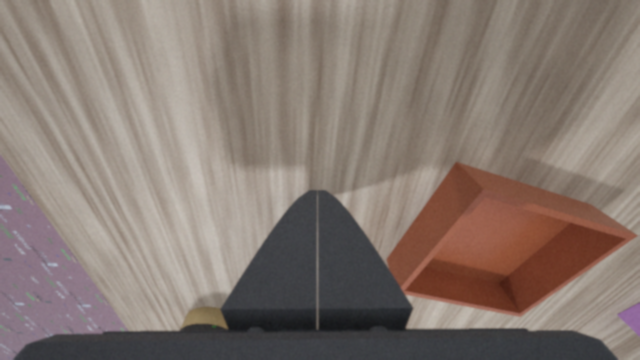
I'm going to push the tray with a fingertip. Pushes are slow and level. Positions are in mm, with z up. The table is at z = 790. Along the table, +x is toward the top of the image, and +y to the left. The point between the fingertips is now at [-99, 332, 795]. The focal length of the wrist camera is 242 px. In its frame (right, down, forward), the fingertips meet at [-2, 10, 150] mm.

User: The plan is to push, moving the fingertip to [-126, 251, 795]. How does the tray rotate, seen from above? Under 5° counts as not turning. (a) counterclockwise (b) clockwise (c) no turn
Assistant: c

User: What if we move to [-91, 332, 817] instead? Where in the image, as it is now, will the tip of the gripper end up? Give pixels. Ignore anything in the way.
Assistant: [317, 209]

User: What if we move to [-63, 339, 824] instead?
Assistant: [301, 170]

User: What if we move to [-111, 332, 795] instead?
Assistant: [317, 211]
